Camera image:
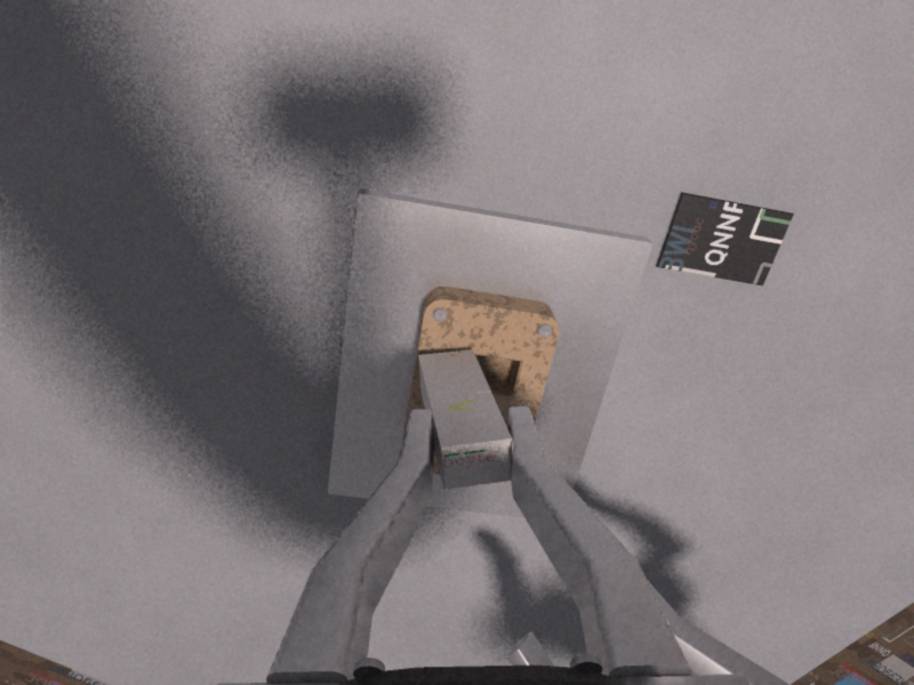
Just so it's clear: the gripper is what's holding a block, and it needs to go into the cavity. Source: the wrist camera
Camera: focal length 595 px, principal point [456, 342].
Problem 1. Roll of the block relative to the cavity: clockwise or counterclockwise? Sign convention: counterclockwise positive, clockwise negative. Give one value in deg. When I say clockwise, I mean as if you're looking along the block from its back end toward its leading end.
12
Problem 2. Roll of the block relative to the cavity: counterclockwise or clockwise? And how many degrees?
12 degrees counterclockwise
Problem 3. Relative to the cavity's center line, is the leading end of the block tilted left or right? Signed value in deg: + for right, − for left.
-8
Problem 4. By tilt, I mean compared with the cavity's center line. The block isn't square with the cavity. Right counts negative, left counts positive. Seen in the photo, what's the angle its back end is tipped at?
-8°
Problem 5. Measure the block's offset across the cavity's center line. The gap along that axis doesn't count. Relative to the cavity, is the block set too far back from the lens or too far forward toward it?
Too far forward toward the lens, 6.3 mm.
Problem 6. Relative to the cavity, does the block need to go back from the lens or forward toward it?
Back from the lens, 6.3 mm.
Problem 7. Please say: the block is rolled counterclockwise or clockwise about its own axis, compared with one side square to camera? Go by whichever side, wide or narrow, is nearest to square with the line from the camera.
Clockwise
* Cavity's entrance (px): [489, 376]
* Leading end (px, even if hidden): [446, 369]
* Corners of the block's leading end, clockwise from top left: [419, 355], [470, 350], [471, 382], [422, 387]
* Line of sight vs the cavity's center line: 29 degrees
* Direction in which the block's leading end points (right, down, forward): [-0.16, -0.41, 0.89]
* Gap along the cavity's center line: 3.9 mm
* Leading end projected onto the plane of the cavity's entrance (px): [446, 364]
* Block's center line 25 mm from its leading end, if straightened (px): [446, 406]
